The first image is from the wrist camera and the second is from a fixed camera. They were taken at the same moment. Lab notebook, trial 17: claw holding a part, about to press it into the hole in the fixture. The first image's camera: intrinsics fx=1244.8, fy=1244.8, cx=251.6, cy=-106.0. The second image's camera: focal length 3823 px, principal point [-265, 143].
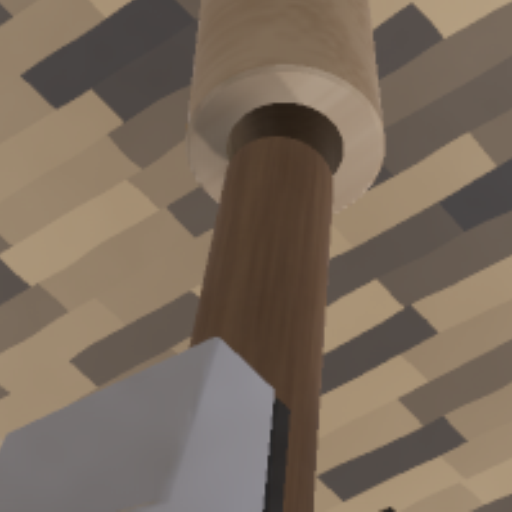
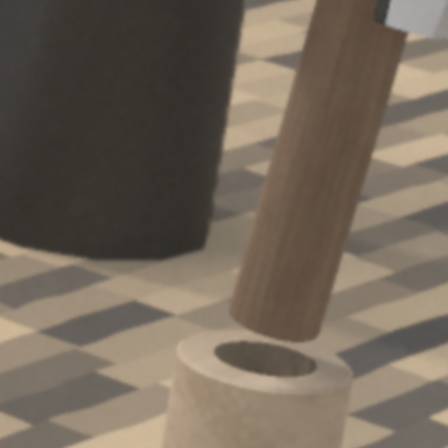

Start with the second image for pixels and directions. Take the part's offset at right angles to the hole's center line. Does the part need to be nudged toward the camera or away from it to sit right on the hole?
Toward it
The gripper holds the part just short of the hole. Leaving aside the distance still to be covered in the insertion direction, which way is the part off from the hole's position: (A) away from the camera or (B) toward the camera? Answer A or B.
A
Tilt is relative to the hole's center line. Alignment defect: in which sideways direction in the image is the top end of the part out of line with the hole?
Right
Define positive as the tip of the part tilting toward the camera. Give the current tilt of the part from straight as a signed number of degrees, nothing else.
-5
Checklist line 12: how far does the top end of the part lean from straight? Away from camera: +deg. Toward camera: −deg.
-5°
